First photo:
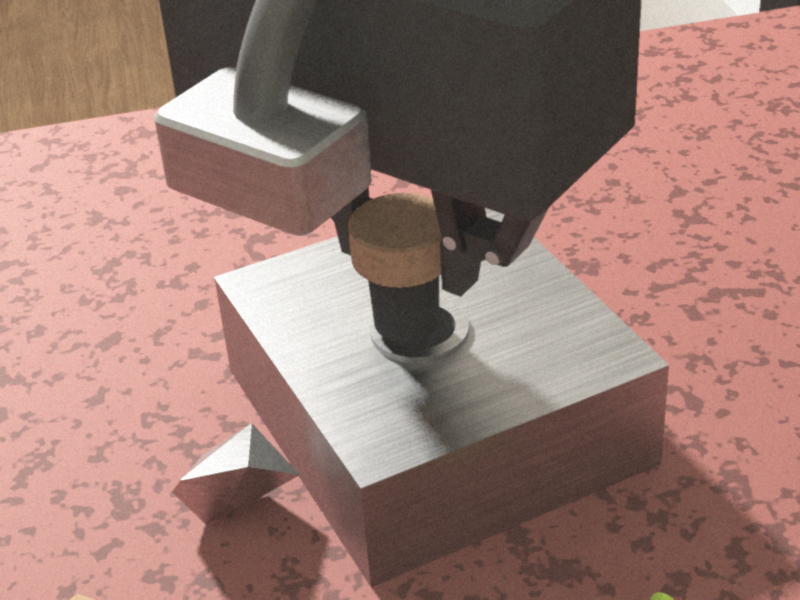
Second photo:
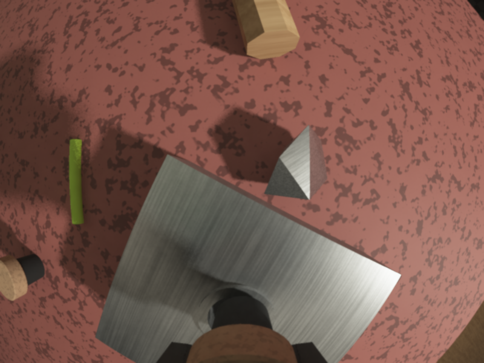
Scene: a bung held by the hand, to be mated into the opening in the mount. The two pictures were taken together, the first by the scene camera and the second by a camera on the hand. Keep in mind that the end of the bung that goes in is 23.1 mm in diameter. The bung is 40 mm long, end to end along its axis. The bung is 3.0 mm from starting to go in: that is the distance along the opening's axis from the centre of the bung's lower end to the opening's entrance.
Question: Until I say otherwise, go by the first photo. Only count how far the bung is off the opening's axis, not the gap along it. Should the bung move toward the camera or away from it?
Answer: away
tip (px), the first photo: (406,321)
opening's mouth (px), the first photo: (419,325)
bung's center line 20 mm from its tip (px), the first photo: (403,272)
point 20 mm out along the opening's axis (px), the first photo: (416,277)
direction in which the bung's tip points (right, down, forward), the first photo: [0.05, 0.79, 0.61]
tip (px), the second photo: (242,317)
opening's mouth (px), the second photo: (235,320)
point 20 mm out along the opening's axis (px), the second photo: (234,350)
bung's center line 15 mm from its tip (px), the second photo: (242,340)
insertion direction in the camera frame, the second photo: [0.00, 0.00, 1.00]
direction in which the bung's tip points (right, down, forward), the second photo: [0.00, 0.00, 1.00]
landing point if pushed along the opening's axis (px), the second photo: (242,314)
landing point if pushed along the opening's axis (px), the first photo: (407,328)
